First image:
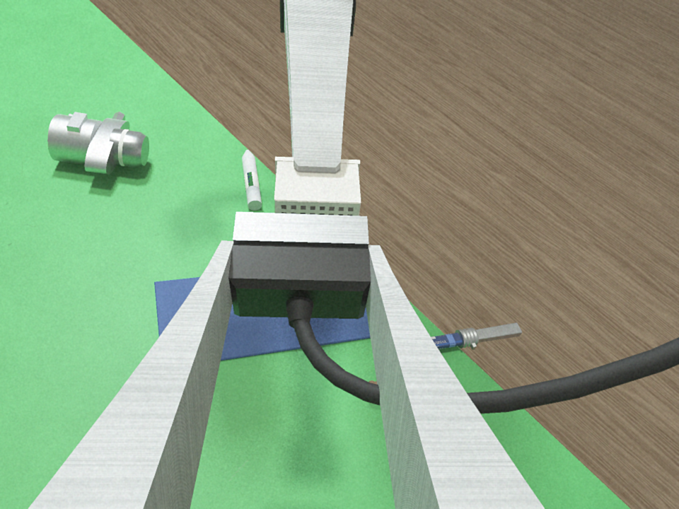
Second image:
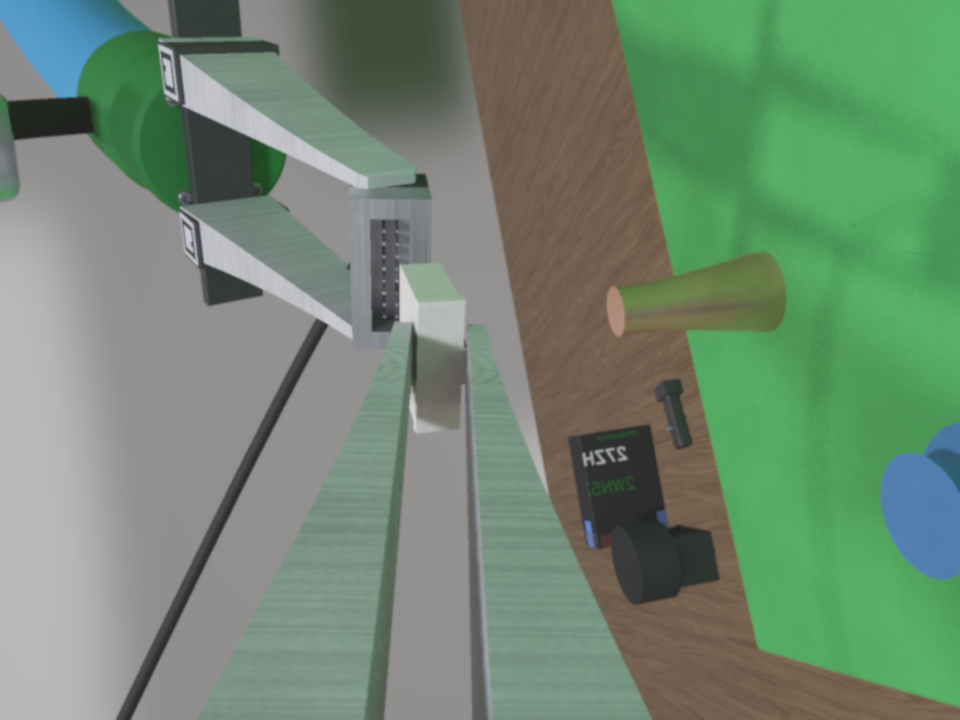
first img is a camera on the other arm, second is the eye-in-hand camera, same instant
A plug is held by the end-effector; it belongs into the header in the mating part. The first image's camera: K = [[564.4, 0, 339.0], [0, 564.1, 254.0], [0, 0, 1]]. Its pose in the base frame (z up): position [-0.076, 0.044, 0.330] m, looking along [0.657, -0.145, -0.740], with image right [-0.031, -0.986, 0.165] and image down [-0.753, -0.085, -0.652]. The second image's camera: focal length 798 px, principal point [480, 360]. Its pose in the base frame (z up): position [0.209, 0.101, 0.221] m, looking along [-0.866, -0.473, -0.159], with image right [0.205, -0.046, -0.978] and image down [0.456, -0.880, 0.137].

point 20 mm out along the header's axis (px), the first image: [303, 184]

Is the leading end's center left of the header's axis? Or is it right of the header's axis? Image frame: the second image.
right

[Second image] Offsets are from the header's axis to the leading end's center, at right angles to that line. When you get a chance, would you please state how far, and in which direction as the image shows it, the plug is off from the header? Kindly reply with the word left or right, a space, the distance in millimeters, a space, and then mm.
right 5.3 mm
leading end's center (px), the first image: [317, 211]
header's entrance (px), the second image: [390, 277]
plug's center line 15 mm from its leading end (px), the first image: [317, 181]

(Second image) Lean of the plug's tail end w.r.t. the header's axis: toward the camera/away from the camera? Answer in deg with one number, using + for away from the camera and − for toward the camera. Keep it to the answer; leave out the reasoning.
0.7

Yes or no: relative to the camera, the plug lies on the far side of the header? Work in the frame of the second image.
Yes

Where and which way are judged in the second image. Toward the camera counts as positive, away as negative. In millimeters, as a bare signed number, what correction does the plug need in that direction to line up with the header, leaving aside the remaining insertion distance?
5.3
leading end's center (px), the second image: [419, 321]
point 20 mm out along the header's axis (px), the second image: [393, 313]

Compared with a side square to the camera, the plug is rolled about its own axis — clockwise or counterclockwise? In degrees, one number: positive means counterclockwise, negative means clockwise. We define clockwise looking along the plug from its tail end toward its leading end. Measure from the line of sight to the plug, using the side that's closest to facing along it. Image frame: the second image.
-22.2
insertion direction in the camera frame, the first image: [0.02, 0.81, -0.59]

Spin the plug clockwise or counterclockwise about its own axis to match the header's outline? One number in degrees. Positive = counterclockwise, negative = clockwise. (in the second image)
0.0
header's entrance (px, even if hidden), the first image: [301, 234]
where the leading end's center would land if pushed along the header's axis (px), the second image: [415, 296]

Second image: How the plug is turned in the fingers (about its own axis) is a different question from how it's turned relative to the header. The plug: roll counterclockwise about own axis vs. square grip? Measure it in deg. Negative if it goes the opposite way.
0.0

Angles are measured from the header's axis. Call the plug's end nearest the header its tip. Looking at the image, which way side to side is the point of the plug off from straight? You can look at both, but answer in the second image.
Left

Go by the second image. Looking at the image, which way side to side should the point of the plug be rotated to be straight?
Right
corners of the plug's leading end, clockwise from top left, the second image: [399, 264], [439, 262], [436, 374], [399, 377]
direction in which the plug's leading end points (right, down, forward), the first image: [0.03, 0.72, -0.69]
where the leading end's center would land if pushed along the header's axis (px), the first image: [317, 246]
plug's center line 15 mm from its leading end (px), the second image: [432, 353]

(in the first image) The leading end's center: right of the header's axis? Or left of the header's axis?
right
